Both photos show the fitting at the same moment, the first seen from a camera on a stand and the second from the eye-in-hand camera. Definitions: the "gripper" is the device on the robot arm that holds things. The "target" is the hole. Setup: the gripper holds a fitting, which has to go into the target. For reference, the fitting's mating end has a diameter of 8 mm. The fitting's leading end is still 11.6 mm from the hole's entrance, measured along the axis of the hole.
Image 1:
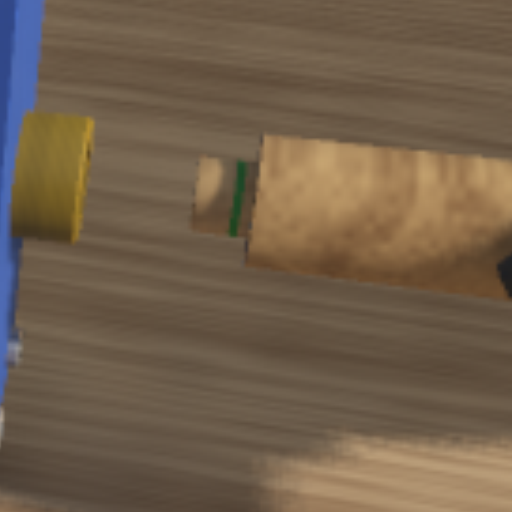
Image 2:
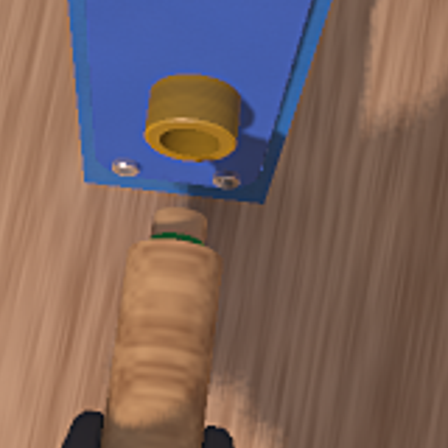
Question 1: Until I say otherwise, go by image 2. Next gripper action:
It's lined up and straight, so slide it straight in.
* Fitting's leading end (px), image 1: (194, 193)
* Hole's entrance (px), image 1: (85, 181)
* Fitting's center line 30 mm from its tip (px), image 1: (488, 228)
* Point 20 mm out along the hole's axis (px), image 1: (275, 203)
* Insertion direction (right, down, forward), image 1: [-0.97, -0.13, 0.19]
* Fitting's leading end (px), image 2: (180, 217)
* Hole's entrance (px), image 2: (189, 142)
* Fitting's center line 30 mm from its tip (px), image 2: (154, 416)
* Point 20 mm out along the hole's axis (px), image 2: (173, 272)
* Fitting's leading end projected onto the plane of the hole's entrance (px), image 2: (189, 142)
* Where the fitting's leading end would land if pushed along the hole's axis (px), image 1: (85, 181)
